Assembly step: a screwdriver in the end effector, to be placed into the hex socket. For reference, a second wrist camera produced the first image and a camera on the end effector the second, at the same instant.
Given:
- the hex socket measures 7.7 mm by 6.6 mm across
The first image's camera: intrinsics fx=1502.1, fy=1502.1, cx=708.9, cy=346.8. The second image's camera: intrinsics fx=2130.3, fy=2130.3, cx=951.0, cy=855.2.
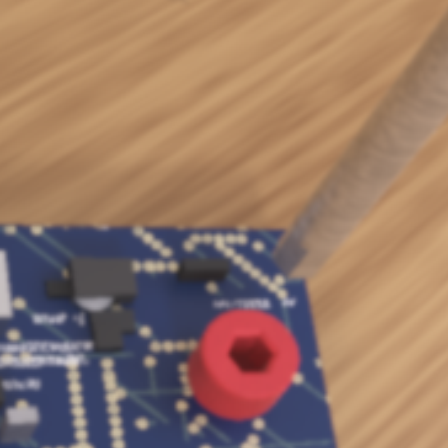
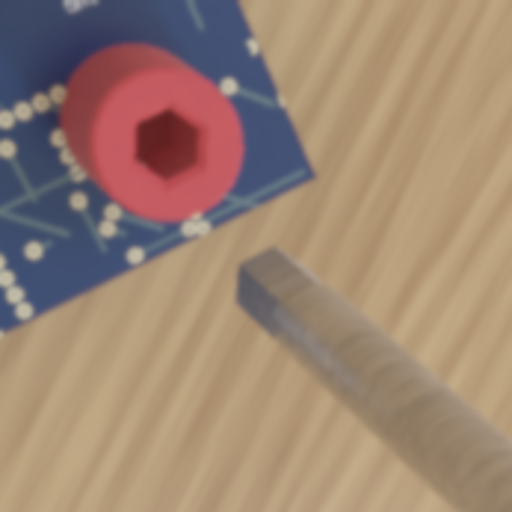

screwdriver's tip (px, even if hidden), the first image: (295, 259)
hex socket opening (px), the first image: (251, 352)
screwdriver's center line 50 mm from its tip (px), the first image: (430, 86)
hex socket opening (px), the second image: (169, 146)
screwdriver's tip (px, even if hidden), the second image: (268, 282)
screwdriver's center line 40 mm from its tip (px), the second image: (464, 458)
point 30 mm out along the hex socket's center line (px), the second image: (280, 236)
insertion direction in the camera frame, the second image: [-0.59, -0.50, 0.64]
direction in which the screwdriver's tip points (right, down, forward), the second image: [-0.60, -0.52, 0.61]
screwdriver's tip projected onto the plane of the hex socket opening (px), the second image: (136, 171)
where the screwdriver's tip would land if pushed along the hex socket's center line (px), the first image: (226, 357)
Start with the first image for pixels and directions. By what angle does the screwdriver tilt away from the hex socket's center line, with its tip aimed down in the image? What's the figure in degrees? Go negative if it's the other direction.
-2.2
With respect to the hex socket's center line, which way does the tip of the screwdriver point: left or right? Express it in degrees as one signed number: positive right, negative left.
-0.7
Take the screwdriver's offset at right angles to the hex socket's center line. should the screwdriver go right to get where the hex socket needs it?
yes
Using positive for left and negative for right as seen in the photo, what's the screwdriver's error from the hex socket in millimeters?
+3.7 mm
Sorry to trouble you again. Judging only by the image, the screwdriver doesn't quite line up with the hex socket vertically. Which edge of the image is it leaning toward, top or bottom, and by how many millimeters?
Bottom, 2.0 mm
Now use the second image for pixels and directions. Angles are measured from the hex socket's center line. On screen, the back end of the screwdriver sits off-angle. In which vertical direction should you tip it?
Up
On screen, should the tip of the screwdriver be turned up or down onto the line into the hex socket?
down
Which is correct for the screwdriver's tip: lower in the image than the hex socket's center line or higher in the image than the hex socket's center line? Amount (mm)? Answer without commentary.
lower, 1.8 mm
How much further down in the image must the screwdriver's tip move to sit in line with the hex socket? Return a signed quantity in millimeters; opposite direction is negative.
-1.8
